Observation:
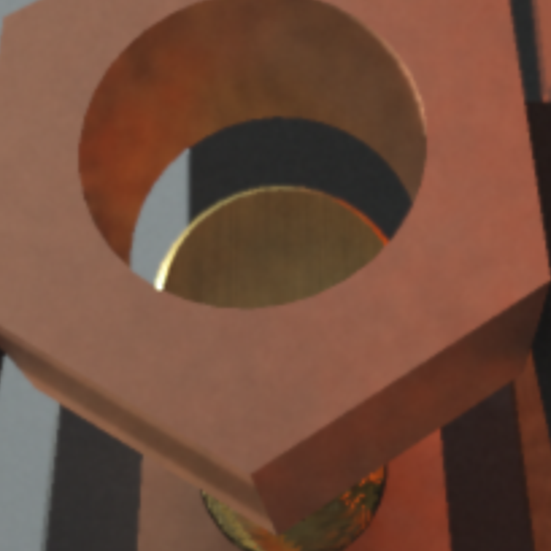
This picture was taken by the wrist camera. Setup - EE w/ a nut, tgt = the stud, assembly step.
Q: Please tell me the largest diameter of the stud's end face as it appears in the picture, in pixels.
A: 244
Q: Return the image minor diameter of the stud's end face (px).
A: 239
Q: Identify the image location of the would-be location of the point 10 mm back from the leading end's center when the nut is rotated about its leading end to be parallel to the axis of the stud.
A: (271, 185)
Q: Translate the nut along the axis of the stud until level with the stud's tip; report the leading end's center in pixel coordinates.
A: (278, 282)
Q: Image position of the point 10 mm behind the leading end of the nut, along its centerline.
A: (262, 186)
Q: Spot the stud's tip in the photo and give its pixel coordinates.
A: (281, 302)
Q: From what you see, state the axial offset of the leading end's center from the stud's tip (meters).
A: 0.0069
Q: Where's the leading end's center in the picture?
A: (275, 246)
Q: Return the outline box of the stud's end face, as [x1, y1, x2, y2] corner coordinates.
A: [159, 190, 403, 429]
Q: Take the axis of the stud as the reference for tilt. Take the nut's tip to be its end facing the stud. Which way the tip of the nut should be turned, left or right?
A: It should be turned to the left.
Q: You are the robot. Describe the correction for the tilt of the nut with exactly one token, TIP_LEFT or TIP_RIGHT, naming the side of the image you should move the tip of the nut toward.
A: TIP_LEFT
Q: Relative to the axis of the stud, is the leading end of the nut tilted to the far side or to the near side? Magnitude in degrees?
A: 0.1 degrees to the far side
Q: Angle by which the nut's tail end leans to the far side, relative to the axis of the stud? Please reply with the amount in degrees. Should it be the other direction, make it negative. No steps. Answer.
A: -0.1
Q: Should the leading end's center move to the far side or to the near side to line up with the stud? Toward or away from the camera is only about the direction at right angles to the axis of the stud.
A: near side
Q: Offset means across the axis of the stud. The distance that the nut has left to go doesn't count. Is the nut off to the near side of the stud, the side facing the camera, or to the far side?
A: far
